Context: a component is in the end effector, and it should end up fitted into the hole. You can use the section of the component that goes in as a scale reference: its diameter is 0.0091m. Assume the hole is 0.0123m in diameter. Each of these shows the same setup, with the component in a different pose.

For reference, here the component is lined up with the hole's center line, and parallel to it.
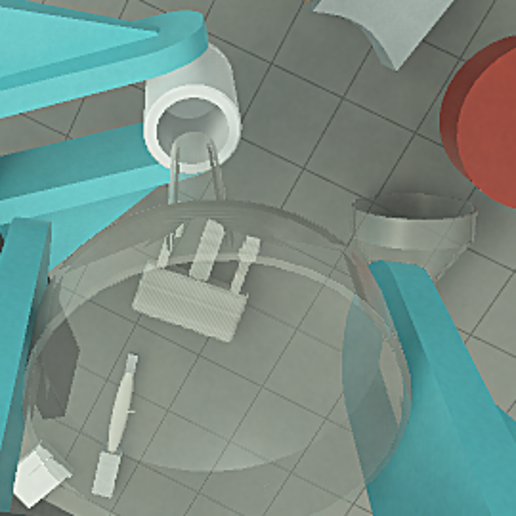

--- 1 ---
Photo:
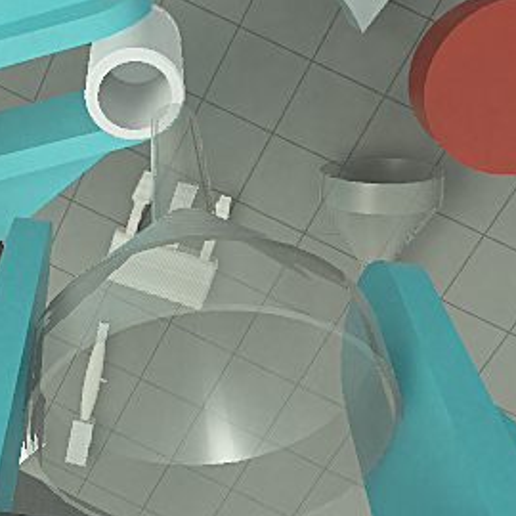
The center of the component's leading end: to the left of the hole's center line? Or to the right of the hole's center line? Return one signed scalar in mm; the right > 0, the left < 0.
6
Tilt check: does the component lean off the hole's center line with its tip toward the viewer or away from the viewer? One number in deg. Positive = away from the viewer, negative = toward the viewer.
-6
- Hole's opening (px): [134, 96]
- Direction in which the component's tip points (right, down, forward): [0.02, -0.68, 0.73]
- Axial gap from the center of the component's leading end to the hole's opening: 7 mm

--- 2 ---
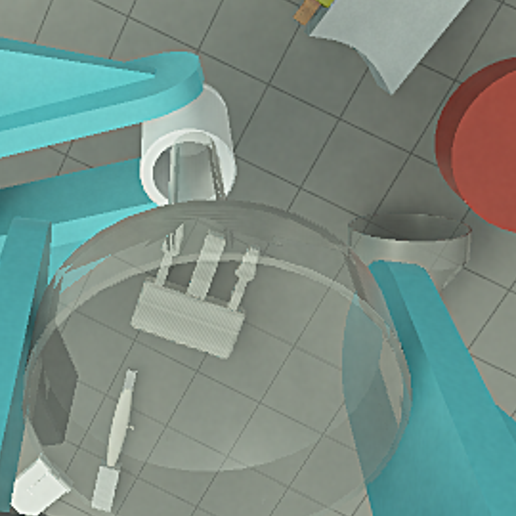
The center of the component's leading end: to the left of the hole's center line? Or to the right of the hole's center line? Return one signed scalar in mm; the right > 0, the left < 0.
1
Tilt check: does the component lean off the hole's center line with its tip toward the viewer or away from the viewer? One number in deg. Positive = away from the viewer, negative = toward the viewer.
0
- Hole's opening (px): [187, 173]
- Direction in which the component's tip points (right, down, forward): [0.08, -0.56, 0.82]
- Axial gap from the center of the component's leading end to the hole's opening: 6 mm

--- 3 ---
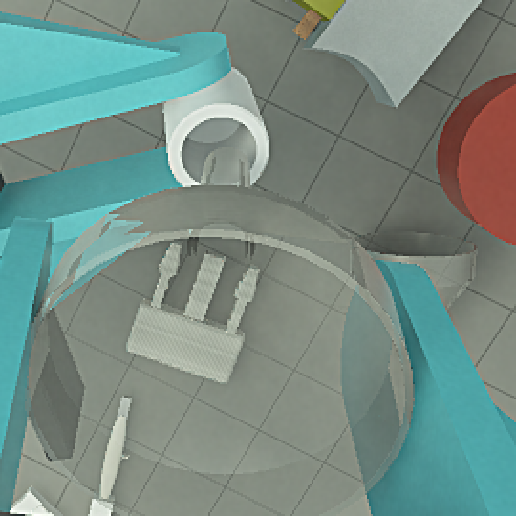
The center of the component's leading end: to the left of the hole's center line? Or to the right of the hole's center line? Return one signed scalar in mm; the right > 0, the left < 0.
1
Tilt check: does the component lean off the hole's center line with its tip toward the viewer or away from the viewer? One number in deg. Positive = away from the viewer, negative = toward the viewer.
3
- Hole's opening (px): [218, 153]
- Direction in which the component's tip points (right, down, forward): [0.18, -0.50, 0.85]
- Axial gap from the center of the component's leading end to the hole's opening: 1 mm

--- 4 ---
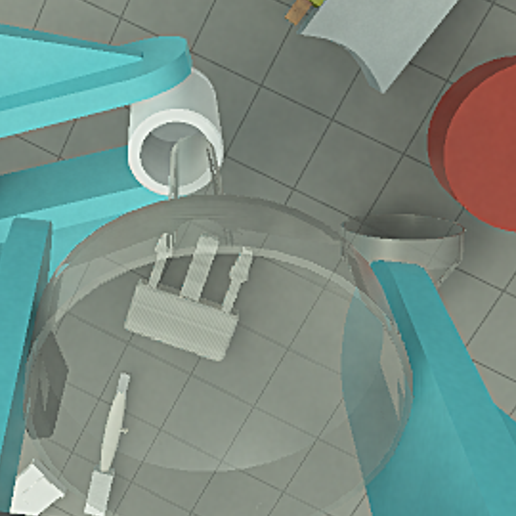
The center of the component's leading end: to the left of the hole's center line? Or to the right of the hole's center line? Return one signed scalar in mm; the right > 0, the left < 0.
3
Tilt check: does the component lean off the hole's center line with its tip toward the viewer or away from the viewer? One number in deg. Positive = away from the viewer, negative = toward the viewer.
0
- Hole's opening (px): [175, 154]
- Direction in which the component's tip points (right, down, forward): [0.08, -0.55, 0.83]
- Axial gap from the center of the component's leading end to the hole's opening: 7 mm

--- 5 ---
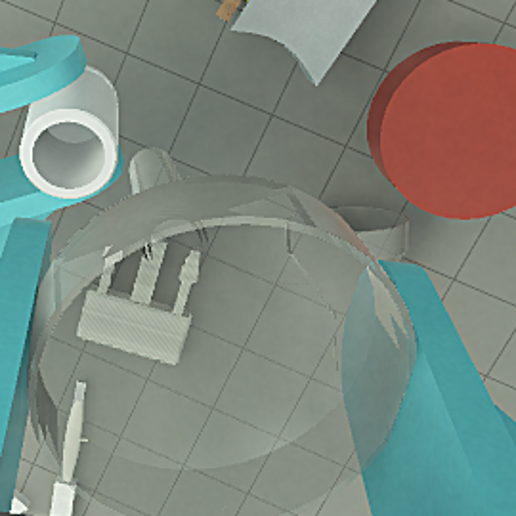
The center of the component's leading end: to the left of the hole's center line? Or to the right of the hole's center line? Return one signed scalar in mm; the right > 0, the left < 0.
14
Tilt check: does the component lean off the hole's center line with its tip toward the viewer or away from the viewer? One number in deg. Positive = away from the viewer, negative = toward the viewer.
4
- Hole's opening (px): [68, 156]
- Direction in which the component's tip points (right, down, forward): [-0.04, -0.49, 0.87]
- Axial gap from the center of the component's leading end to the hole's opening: 3 mm

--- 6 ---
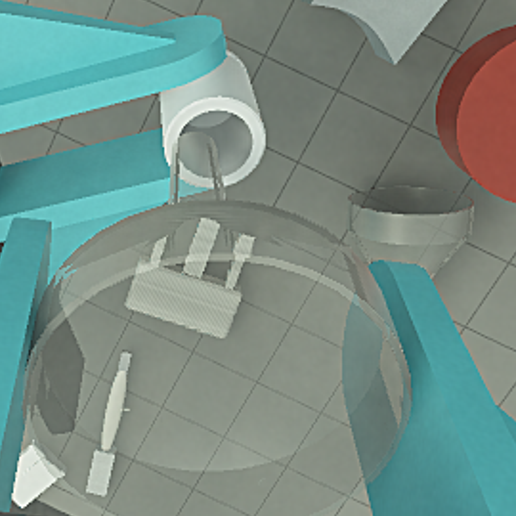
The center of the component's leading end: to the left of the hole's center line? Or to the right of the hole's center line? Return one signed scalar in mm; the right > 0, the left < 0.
-3
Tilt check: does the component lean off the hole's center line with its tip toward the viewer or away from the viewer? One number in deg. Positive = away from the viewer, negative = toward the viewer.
2
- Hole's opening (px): [214, 145]
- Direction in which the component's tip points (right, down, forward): [0.08, -0.56, 0.82]
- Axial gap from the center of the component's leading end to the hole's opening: 1 mm
